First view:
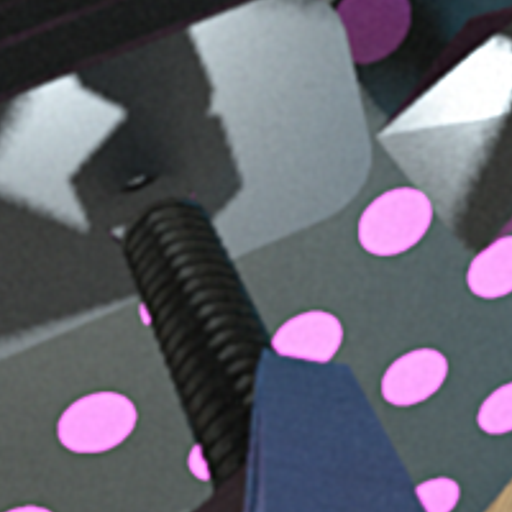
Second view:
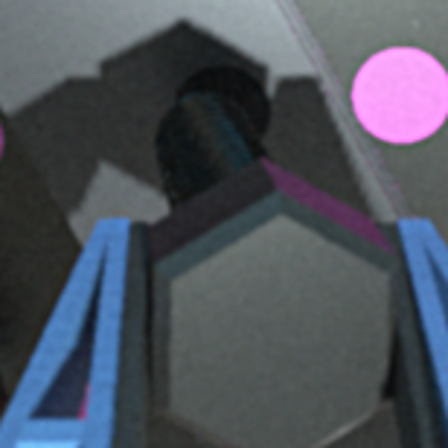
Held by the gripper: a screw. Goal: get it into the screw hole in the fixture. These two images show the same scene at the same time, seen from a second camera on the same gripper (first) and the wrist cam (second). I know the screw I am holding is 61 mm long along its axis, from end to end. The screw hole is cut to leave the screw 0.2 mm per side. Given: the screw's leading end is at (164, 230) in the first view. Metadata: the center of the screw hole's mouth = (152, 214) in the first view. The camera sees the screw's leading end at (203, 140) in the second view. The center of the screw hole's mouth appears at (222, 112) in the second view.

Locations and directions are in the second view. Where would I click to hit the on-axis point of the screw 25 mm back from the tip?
(226, 202)
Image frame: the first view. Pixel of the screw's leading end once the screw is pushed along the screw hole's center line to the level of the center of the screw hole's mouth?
(151, 199)
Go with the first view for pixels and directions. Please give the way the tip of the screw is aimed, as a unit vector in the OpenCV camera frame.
[-0.32, -0.55, 0.77]
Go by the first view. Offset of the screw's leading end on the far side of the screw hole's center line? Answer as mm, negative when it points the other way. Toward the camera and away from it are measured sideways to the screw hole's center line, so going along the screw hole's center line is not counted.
-3.1
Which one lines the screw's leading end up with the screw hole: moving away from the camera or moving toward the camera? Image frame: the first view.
Away
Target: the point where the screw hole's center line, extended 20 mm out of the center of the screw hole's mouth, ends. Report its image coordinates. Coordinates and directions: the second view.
(224, 165)
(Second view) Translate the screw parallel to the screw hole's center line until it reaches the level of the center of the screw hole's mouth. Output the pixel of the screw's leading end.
(203, 117)
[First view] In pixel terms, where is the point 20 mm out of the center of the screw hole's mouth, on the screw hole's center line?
(182, 286)
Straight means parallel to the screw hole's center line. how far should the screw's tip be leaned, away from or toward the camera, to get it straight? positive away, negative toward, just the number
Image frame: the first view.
+9°
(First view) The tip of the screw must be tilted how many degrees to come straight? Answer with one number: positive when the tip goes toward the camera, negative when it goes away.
-9°
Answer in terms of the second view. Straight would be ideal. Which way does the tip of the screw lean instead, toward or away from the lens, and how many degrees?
Away from the lens, 5°
